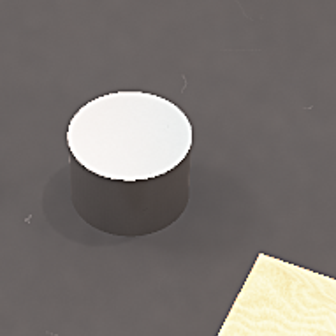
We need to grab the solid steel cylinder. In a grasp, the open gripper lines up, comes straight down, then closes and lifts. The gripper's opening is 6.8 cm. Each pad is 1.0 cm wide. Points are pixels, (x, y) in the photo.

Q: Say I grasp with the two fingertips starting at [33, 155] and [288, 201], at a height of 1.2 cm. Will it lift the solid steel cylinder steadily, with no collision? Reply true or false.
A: true
